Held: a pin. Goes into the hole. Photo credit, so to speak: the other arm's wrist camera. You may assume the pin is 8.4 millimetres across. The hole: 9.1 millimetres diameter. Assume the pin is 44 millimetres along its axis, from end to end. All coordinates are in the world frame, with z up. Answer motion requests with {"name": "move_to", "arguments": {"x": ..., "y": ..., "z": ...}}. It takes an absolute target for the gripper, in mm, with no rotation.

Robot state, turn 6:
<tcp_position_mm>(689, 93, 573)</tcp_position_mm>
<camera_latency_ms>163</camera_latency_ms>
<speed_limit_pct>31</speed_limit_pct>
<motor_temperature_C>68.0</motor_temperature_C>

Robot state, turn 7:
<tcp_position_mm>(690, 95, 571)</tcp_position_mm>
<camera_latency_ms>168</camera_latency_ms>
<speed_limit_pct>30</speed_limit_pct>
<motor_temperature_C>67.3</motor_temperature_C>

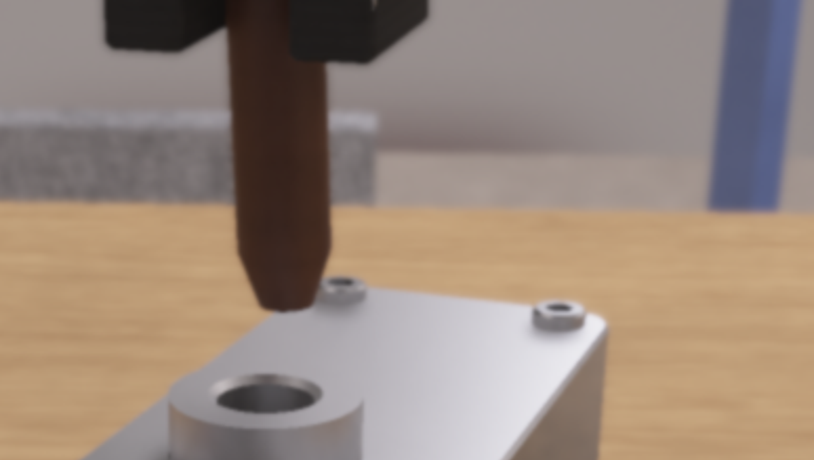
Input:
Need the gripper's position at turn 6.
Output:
(689, 93, 573)
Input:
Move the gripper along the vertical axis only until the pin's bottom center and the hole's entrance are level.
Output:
{"name": "move_to", "arguments": {"x": 690, "y": 95, "z": 562}}
